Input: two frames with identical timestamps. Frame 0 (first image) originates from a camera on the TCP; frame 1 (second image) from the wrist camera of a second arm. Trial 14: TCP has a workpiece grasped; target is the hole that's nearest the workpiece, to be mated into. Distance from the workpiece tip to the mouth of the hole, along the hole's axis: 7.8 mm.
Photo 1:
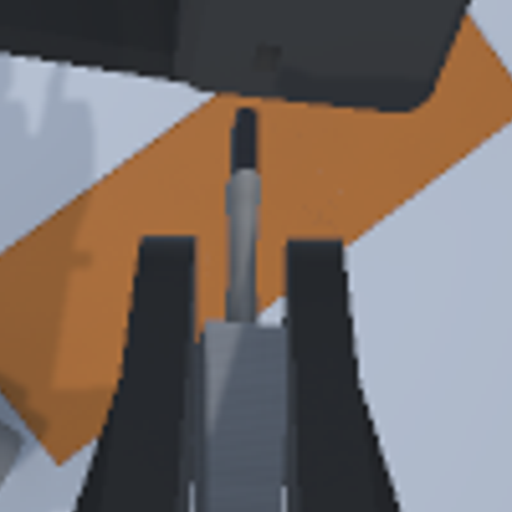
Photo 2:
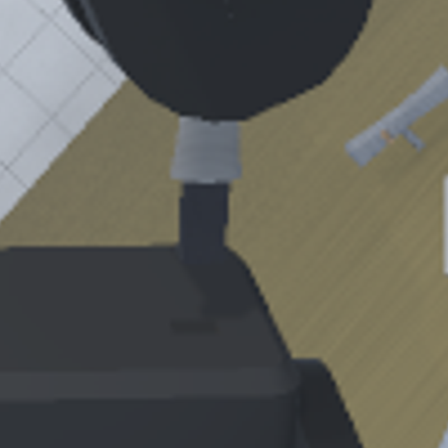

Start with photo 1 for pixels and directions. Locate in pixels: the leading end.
[244, 119]

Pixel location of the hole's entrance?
[266, 58]

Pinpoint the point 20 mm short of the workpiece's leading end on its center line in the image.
[241, 311]

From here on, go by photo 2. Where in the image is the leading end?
[201, 258]

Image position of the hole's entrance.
[194, 326]

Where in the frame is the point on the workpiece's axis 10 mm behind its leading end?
[207, 148]

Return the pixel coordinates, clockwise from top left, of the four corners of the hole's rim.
[168, 320], [215, 319], [221, 333], [173, 334]

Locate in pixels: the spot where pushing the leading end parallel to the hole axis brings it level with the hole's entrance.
[196, 339]

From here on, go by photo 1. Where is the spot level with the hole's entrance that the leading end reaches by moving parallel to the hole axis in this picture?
[246, 54]

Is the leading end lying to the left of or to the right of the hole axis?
Left

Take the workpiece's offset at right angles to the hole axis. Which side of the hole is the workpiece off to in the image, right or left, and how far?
Left, 2.0 mm

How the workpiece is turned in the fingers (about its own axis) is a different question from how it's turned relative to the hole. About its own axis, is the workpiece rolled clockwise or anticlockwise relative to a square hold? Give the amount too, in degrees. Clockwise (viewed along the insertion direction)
Can't tell exactly from this view: somewhere between 13° clockwise and 19° anticlockwise. I'd look again from closer, or from another side.

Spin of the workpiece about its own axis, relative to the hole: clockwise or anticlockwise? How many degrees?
Hard to tell from this view: somewhere between 9° clockwise and 24° anticlockwise. I'd look again from closer, or from another side.
